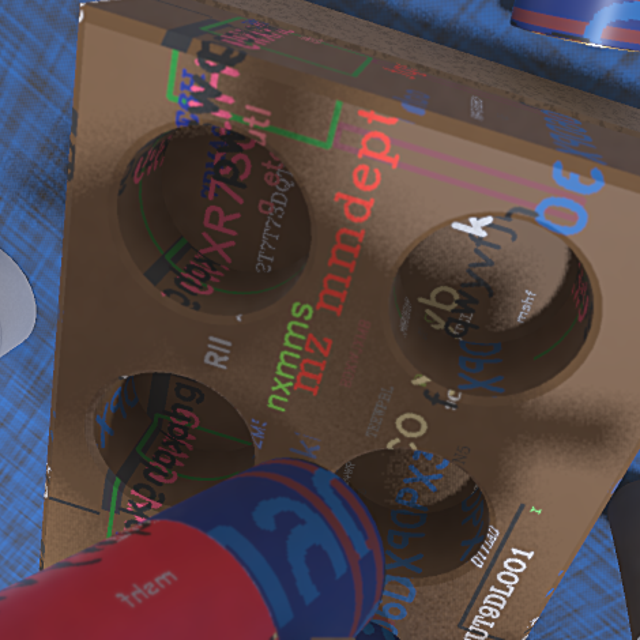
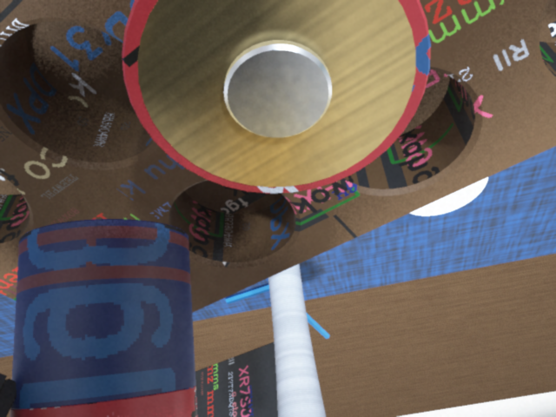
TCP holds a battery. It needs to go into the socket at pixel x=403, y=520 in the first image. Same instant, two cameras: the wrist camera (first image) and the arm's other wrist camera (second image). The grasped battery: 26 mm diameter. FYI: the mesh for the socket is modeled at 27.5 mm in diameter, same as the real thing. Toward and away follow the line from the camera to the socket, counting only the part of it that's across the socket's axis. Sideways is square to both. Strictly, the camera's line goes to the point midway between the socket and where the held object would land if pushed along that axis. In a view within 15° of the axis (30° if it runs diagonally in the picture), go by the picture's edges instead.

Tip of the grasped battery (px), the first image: x=301, y=549
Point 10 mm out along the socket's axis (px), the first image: x=397, y=568
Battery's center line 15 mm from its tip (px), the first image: x=234, y=598
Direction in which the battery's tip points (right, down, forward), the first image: [0.47, -0.11, 0.88]
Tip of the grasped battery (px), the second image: x=108, y=239
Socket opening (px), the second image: x=80, y=103
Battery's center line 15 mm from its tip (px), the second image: x=108, y=332
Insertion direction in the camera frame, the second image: [-0.03, -0.72, 0.69]
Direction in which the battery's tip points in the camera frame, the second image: [-0.10, -0.95, 0.28]
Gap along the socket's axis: 17.1 mm
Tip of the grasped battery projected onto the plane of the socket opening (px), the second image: x=127, y=170
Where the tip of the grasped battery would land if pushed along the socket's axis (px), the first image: x=324, y=469
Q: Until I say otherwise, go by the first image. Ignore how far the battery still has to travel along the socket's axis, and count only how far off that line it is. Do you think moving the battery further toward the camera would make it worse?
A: Yes
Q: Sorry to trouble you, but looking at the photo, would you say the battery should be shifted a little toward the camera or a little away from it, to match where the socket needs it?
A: away
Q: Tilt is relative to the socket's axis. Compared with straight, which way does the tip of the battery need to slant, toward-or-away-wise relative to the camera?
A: Toward the camera
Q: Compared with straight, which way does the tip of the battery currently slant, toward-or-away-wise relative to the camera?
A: Away from the camera
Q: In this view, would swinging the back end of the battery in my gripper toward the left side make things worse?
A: Yes
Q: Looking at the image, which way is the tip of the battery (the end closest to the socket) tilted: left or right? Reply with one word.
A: right
